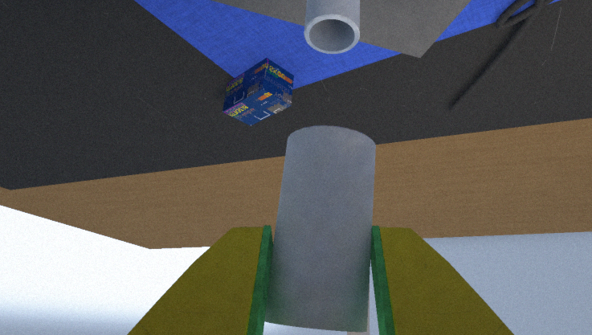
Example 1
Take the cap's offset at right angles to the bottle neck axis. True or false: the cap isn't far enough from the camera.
False

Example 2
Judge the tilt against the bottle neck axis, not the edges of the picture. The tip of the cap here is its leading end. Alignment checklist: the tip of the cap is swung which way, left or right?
right

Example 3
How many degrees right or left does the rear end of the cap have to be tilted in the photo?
3° right.

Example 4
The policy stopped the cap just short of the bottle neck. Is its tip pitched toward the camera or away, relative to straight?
Its tip is pitched toward the camera.

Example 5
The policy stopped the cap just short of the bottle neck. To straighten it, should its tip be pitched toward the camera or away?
Its tip should be pitched away from the camera.

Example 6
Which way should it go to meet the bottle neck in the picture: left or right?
Left

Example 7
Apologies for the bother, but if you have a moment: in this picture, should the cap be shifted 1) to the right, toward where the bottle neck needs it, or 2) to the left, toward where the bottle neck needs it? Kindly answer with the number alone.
2
